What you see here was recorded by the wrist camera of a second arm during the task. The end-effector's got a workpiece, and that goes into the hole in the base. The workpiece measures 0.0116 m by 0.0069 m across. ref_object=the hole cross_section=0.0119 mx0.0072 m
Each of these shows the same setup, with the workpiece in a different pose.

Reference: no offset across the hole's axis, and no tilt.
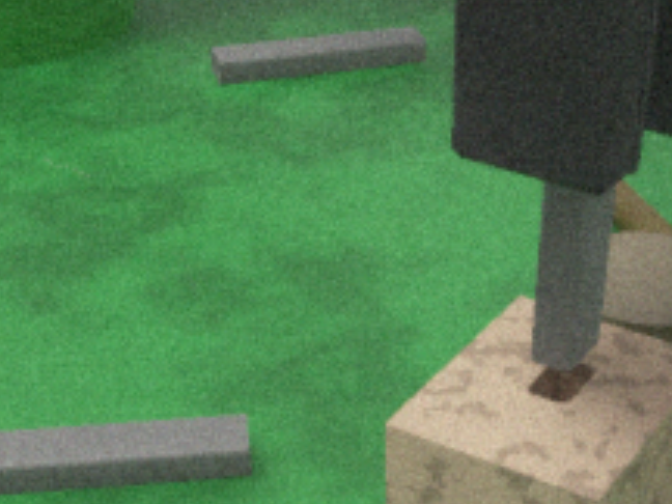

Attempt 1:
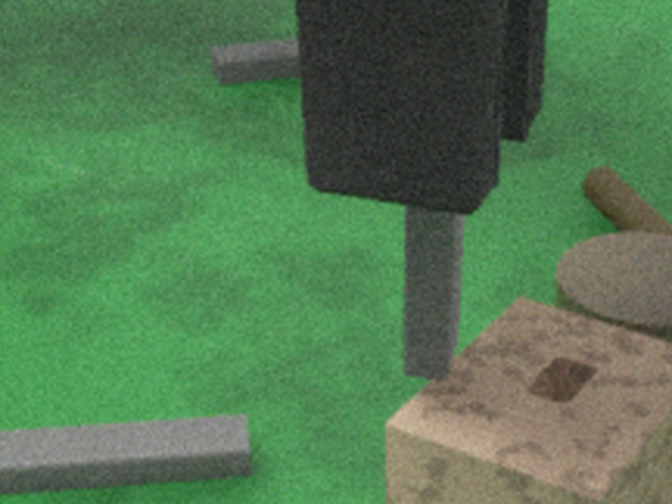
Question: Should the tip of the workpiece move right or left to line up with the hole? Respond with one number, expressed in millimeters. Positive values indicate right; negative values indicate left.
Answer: 20.1
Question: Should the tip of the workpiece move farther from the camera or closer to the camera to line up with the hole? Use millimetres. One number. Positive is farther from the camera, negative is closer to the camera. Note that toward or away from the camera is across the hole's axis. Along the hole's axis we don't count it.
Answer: 2.3
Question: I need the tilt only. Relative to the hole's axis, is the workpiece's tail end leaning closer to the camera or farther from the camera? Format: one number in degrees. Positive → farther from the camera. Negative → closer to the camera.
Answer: -4
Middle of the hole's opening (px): [562, 379]
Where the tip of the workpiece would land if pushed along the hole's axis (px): [430, 381]

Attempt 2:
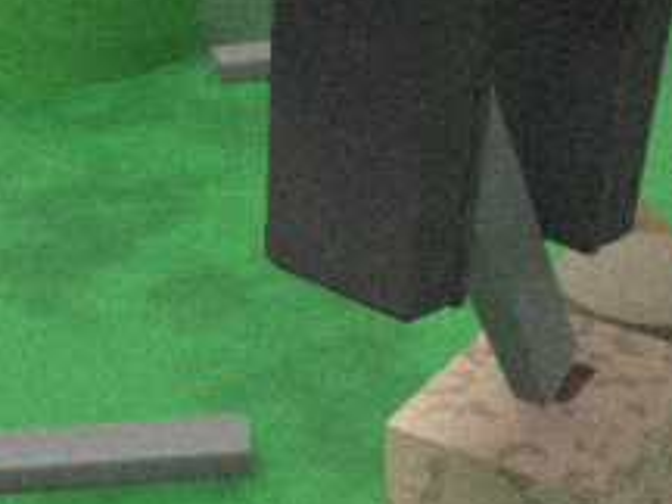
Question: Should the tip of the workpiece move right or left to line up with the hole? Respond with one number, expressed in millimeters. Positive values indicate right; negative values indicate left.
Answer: 2.8
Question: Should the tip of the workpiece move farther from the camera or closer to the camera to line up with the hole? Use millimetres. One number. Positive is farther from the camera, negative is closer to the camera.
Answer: 4.2
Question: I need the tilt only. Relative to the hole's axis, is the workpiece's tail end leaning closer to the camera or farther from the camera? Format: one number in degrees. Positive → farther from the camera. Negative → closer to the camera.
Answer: -29
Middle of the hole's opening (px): [562, 379]
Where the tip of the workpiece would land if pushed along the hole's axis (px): [542, 393]

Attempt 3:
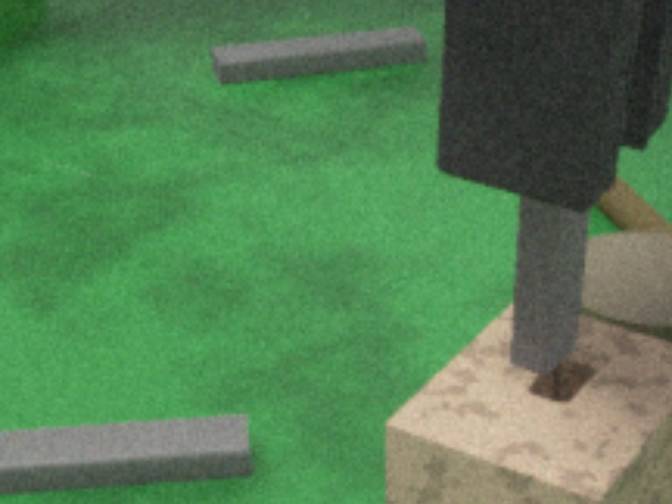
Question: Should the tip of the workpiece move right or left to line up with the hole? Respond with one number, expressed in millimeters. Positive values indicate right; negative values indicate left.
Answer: 3.2
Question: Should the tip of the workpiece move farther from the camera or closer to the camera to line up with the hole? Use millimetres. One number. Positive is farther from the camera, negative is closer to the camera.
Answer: -6.9
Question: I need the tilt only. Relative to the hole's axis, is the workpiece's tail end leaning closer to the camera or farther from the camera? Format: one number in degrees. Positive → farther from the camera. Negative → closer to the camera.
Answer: 0
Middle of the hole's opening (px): [562, 379]
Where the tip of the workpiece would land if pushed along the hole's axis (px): [543, 353]

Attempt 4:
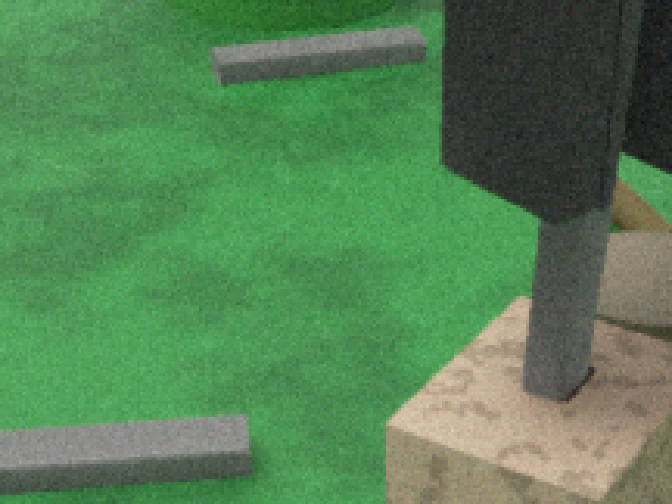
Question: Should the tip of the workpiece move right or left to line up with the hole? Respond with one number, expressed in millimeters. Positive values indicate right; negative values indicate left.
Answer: 1.2
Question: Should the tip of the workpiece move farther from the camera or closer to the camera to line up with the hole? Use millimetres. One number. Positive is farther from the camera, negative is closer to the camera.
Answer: 2.2
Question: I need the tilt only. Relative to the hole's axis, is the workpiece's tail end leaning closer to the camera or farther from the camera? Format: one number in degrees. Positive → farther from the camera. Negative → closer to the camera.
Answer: 3
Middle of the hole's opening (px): [562, 379]
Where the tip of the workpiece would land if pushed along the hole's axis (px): [553, 387]

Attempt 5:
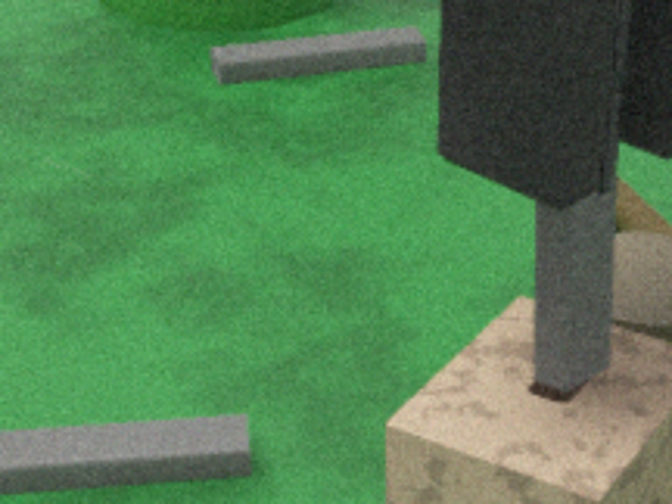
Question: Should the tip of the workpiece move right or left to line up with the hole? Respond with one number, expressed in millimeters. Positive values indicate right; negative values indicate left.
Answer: -1.4
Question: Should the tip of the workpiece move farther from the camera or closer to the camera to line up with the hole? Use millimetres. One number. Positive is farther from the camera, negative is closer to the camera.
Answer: 0.4
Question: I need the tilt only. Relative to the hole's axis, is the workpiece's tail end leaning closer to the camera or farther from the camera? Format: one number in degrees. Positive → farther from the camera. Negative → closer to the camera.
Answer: 7
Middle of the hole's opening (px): [562, 379]
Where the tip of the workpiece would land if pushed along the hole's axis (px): [571, 382]

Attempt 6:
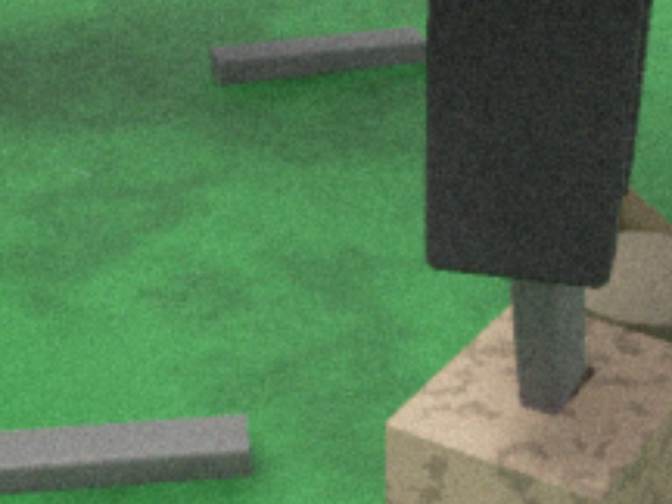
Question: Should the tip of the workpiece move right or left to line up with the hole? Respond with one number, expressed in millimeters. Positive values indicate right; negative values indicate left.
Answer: 1.4
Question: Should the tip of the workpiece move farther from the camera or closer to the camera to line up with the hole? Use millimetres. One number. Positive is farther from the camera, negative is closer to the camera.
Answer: 3.9
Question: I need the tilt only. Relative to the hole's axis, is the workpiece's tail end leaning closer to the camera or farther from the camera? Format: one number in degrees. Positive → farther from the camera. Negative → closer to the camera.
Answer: -12
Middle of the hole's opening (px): [562, 379]
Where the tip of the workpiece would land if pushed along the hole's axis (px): [552, 393]
